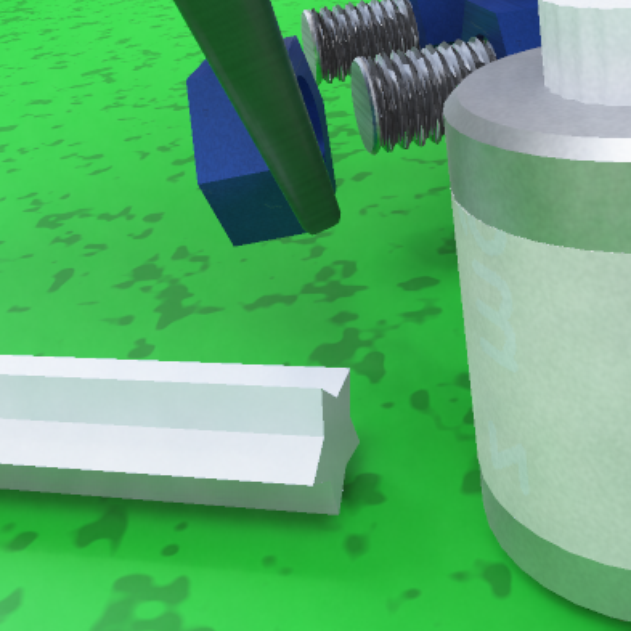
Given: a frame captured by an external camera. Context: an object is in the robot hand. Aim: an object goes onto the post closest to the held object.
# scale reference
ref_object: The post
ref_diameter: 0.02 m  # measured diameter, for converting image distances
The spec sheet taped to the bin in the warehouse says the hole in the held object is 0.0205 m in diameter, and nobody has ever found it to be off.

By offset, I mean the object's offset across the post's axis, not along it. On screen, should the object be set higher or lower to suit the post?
higher
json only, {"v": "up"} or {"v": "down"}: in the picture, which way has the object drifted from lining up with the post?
{"v": "down"}
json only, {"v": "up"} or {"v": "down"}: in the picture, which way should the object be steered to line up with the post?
{"v": "up"}
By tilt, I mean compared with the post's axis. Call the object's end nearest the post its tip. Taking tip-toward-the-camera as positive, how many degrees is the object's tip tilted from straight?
20 degrees
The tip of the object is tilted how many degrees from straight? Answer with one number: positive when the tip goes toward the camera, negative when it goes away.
+20°
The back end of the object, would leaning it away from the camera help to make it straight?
No
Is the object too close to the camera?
Yes.
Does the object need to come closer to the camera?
No.
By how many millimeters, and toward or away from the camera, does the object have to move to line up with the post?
8.7 mm away from the camera.
